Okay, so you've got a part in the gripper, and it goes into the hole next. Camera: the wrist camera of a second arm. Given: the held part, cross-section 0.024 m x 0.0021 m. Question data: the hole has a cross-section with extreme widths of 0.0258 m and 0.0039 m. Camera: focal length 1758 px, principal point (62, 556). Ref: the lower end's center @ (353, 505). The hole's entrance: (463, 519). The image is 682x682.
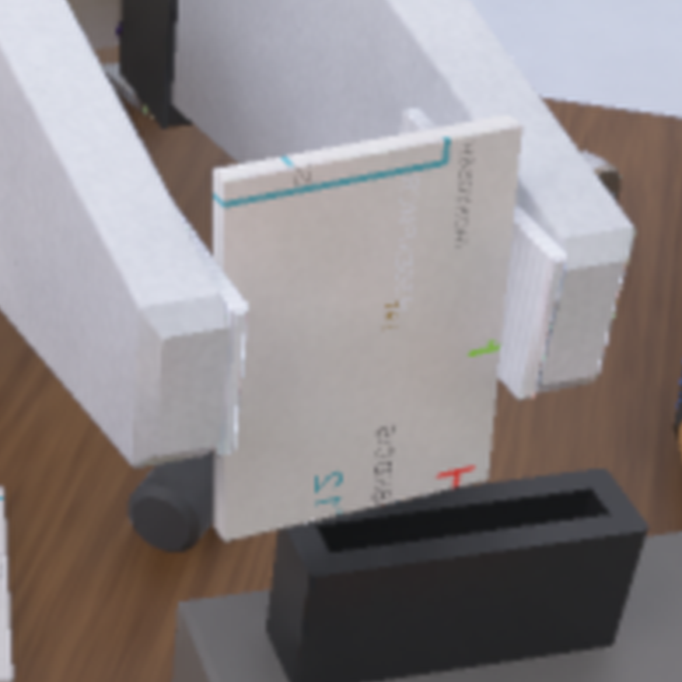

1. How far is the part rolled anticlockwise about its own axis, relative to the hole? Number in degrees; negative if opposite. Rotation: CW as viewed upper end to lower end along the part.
+5
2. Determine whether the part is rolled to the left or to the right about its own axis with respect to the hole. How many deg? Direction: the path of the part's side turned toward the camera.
Right, 5°
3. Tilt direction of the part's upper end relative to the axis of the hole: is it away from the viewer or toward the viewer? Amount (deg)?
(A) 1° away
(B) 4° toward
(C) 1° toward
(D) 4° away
D
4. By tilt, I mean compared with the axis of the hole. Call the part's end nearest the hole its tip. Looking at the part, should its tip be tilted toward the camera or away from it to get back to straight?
away
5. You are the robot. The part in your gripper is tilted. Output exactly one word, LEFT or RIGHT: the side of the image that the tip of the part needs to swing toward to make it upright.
LEFT
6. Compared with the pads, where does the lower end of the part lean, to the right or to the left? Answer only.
Right
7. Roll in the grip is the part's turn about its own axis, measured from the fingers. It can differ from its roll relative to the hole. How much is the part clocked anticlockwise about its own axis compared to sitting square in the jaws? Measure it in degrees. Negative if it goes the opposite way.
0
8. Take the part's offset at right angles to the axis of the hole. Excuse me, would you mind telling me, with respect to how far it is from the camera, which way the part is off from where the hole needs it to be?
Too near the camera
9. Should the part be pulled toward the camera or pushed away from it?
pushed
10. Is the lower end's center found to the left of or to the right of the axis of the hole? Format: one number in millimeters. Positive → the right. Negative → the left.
-9.4
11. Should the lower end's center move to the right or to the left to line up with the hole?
Right
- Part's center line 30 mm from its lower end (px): (368, 171)
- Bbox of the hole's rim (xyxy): [314, 487, 611, 553]
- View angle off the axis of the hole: 52°
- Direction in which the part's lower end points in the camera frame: [0.06, 0.81, 0.58]
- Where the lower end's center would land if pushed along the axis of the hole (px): (348, 533)
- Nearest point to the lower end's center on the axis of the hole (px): (469, 491)
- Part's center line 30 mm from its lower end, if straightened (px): (402, 186)
